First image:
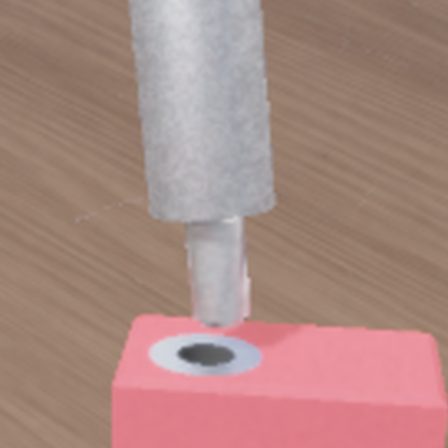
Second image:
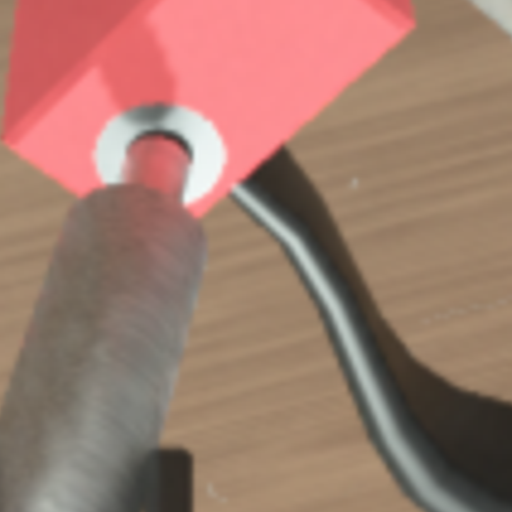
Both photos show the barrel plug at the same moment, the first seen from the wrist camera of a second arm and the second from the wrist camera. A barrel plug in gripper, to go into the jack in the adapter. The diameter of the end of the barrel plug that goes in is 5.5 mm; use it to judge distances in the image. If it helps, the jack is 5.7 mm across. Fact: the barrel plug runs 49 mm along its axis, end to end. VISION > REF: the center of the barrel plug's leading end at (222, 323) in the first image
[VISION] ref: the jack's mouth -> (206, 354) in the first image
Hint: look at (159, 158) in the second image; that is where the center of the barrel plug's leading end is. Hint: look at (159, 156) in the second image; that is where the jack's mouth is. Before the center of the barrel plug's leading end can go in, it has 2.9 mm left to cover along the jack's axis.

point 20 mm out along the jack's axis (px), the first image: (214, 149)
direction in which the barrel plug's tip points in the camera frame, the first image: [0.08, 0.94, 0.33]
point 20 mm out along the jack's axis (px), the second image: (156, 307)
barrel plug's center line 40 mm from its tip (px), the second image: (56, 504)
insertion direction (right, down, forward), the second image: [0.04, -0.63, 0.77]
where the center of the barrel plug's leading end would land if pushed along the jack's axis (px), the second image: (160, 138)
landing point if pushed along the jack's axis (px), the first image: (221, 351)

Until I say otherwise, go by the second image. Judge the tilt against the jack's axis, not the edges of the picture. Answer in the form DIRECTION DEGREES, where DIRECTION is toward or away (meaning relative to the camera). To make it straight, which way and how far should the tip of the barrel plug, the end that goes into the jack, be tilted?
away 2

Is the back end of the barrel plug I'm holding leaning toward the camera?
No.

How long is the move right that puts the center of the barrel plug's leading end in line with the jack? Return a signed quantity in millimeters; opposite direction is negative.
0.0

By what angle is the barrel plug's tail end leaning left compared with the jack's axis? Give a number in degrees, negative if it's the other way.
10

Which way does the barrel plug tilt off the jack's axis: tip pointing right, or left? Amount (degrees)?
right, 10 degrees

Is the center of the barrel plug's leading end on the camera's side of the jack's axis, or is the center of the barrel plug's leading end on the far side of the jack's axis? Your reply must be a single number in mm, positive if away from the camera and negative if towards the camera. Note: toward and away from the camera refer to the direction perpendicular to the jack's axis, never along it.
-1.8

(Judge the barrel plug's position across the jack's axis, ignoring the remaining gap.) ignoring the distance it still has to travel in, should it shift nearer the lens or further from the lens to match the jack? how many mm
further from the lens, 1.8 mm

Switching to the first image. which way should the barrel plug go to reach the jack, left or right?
left

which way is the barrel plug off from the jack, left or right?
right
